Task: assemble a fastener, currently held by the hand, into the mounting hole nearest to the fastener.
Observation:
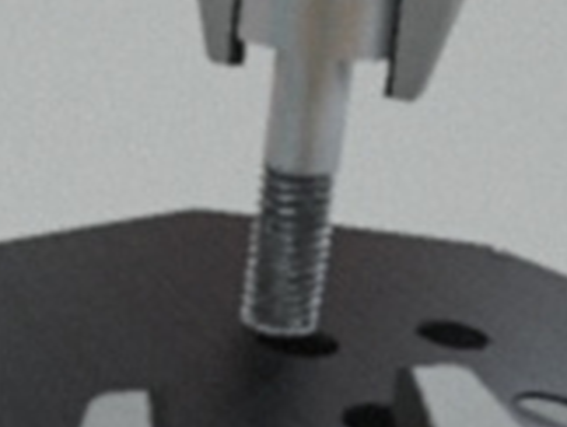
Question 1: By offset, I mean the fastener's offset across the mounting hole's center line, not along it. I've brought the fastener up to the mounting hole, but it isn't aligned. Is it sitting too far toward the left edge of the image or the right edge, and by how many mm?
The left edge, 4.6 mm
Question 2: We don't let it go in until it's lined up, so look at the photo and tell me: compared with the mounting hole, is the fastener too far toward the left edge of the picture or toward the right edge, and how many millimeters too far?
Toward the left edge, 4.6 mm
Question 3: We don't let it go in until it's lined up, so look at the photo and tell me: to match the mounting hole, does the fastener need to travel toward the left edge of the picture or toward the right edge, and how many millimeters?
Toward the right edge, 4.6 mm
